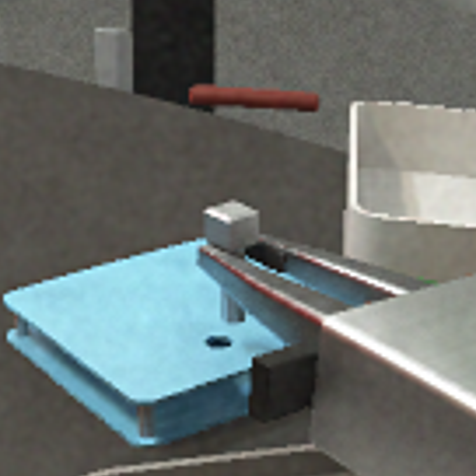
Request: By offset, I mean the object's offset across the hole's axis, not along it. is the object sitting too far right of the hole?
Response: yes
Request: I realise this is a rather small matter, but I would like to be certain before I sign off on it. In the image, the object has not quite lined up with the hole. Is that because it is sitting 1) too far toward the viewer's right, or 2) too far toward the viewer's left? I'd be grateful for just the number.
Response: 1
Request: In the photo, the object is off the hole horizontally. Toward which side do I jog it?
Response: The left side
